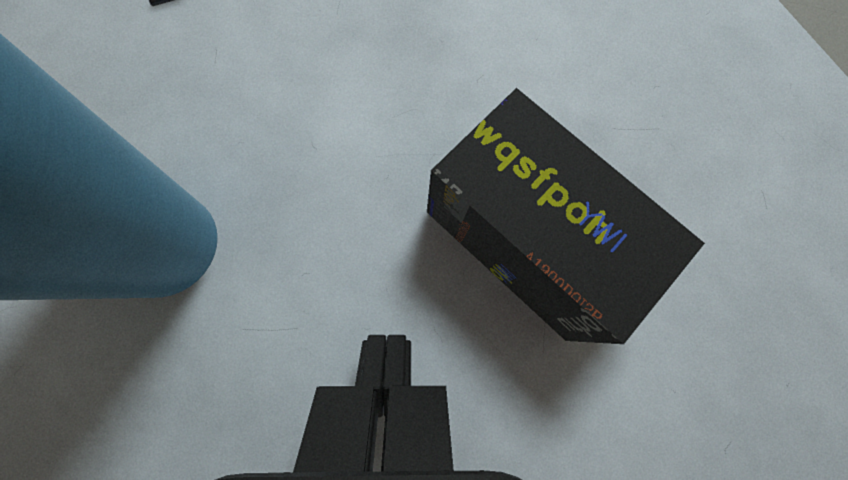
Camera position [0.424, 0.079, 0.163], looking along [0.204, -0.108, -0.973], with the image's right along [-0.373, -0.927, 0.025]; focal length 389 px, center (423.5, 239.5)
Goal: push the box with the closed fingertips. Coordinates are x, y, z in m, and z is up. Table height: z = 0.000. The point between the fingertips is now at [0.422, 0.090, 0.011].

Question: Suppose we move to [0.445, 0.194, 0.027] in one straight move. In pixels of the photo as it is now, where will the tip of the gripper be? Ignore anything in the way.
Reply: [53, 408]

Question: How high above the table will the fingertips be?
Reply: 0.027 m

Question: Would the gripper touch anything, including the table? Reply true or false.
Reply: false
